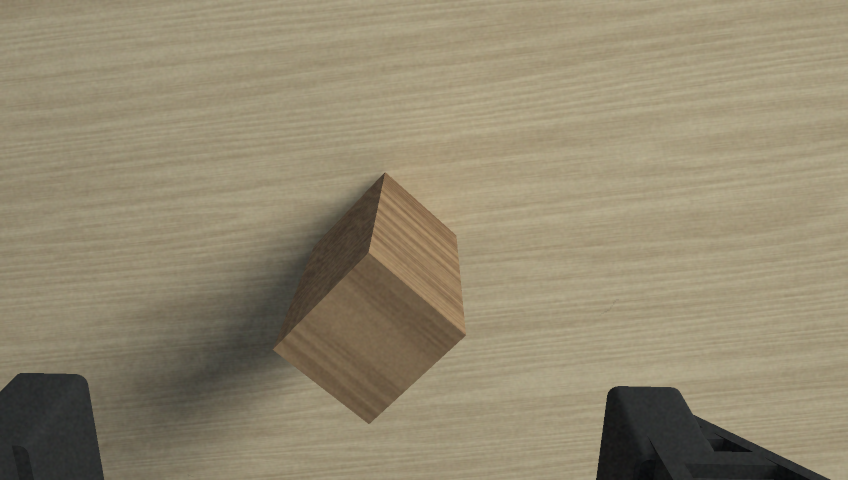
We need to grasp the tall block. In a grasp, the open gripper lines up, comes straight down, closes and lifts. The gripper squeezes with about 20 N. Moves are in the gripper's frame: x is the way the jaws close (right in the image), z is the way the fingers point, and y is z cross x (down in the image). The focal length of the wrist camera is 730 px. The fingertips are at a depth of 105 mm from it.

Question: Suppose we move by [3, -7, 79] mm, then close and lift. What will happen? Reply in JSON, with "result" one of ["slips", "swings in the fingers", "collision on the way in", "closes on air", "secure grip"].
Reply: {"result": "slips"}

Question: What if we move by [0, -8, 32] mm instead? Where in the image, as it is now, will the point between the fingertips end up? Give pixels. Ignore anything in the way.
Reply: [365, 292]

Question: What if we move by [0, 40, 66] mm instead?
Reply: [378, 410]

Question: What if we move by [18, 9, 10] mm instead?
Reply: [468, 449]

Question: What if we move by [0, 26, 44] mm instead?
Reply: [372, 410]

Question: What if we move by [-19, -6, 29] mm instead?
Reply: [258, 308]
